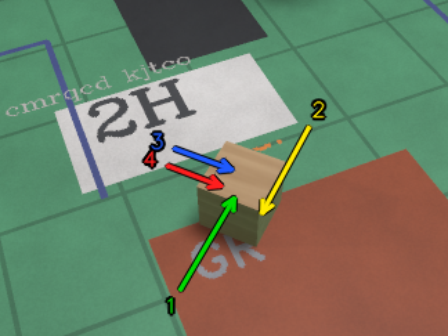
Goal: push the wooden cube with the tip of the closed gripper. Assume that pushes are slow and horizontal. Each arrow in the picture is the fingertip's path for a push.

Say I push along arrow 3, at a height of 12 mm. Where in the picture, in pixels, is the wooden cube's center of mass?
(241, 194)

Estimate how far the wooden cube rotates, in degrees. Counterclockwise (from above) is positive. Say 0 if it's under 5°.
-42
